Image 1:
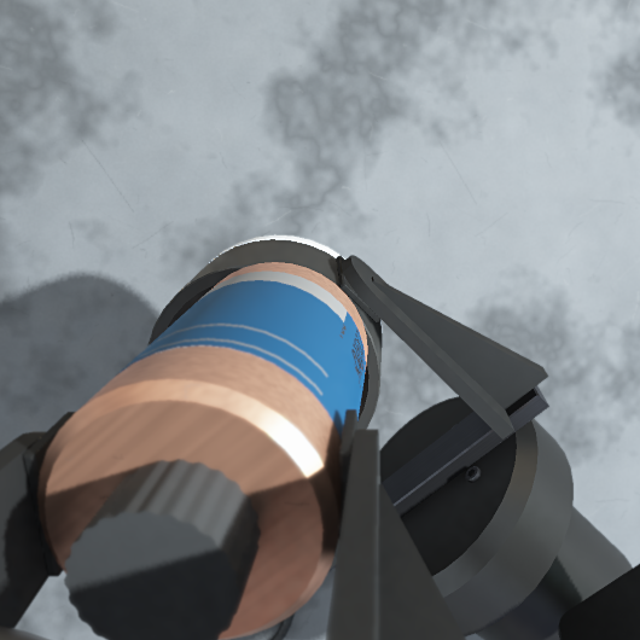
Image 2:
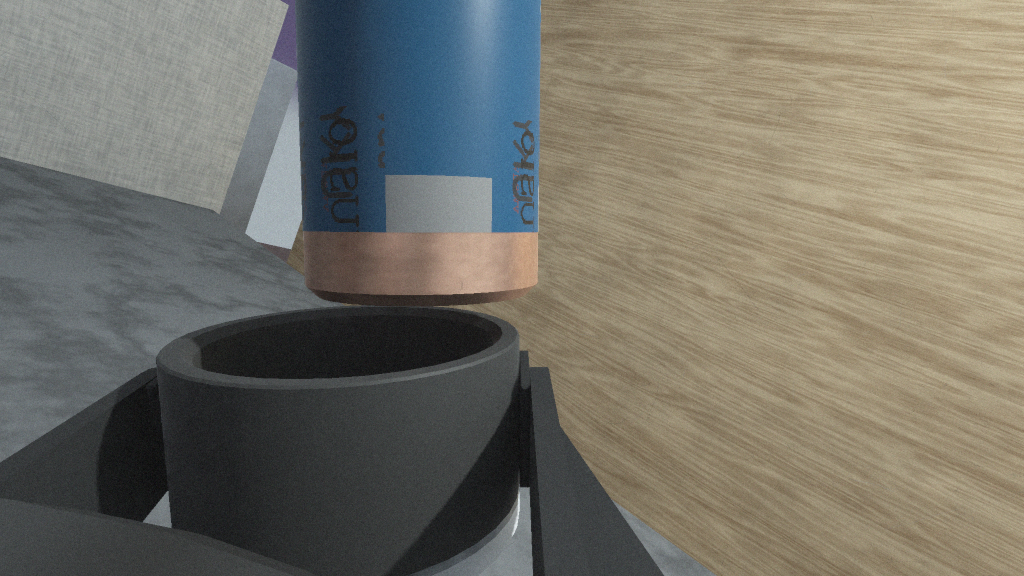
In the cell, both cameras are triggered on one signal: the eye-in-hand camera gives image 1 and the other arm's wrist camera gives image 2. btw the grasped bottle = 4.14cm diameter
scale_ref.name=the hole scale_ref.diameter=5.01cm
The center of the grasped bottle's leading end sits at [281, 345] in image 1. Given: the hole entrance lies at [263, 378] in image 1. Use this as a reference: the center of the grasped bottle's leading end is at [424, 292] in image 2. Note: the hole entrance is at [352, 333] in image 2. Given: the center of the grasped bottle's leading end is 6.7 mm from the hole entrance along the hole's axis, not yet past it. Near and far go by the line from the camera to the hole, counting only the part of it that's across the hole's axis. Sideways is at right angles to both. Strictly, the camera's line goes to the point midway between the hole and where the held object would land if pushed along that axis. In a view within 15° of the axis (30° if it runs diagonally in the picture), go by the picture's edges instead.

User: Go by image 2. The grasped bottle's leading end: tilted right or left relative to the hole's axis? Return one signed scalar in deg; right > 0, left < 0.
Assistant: -1

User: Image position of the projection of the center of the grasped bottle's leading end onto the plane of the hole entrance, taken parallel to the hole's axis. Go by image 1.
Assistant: [285, 336]

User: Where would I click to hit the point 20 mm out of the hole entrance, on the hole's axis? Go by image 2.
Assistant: [347, 220]

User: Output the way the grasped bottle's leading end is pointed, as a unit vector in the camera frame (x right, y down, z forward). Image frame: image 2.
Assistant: [-0.01, 0.99, 0.11]

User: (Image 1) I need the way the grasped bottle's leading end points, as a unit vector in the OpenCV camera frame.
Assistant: [0.03, -0.31, 0.95]

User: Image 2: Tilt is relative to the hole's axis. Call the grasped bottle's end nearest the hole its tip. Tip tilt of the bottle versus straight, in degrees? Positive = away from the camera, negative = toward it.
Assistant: -2°

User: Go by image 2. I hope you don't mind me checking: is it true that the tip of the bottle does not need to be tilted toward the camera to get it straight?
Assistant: Yes

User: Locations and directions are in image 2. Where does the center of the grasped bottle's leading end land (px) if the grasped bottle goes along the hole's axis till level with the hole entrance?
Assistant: [425, 328]

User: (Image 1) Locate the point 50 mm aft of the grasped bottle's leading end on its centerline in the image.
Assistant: [229, 443]

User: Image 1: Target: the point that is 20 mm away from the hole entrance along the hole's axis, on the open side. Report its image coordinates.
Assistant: [247, 414]
